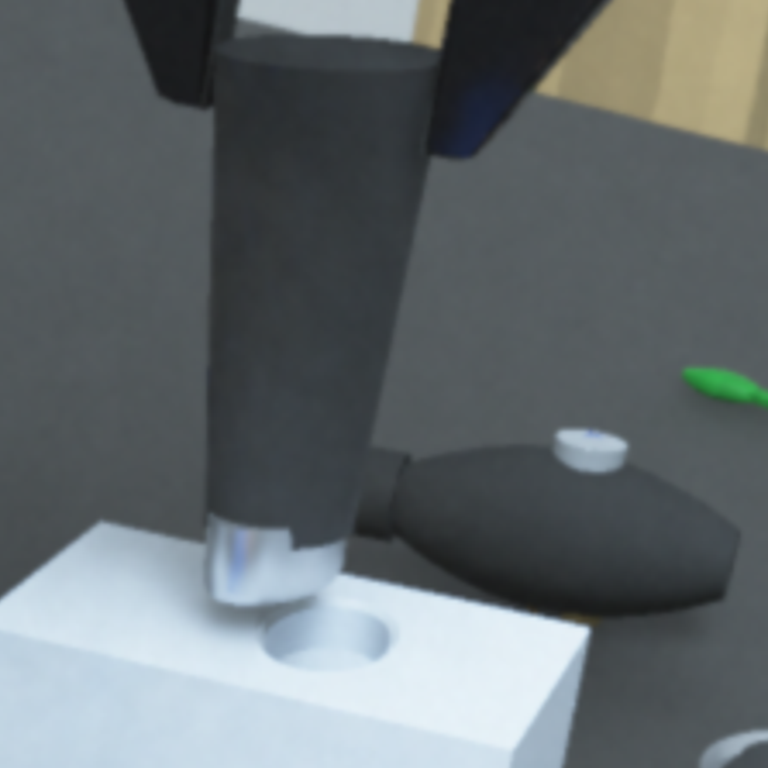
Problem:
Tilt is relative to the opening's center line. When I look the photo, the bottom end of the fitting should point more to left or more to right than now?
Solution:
left

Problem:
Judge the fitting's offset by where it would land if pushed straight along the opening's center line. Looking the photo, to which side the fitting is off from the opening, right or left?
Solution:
Left

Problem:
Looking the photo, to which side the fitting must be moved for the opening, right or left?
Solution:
Right
